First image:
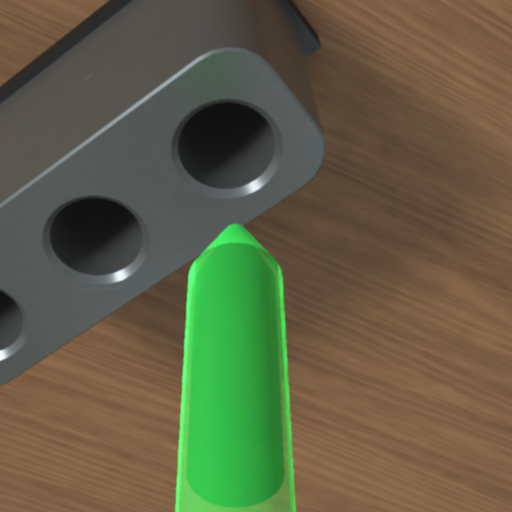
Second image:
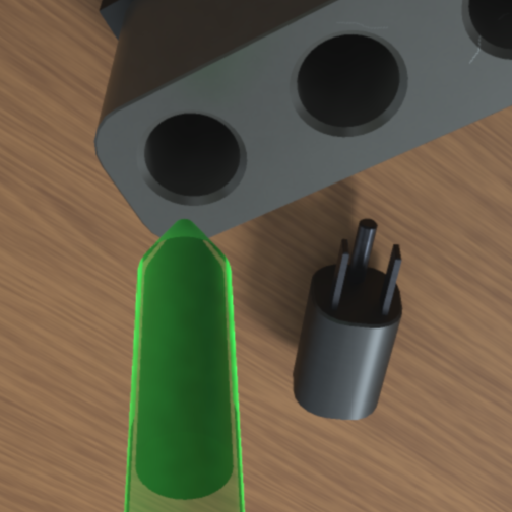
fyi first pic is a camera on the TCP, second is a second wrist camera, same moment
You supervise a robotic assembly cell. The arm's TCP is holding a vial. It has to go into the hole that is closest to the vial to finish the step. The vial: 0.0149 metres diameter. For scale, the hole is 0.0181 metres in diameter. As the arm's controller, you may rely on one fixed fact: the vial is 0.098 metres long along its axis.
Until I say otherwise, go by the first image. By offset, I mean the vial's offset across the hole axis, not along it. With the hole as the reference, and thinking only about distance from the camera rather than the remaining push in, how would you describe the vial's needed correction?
Closer to the camera

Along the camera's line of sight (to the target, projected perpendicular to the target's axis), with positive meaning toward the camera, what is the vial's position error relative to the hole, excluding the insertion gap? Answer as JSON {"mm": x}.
{"mm": -2}

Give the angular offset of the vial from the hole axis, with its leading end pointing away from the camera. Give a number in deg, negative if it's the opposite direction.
-0.8

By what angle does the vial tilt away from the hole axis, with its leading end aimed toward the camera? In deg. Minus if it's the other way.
0.8
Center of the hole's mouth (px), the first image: x=227, y=150
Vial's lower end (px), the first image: x=235, y=233
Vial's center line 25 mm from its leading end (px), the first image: x=235, y=327
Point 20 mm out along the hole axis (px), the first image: x=233, y=207
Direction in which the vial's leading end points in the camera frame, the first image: [0.00, -0.63, 0.77]
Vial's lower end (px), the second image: x=184, y=227
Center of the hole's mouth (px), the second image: x=191, y=159
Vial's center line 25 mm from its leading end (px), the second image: x=184, y=321
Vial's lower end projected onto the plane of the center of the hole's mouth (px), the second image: x=192, y=151
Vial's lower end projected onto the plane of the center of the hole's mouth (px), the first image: x=227, y=159
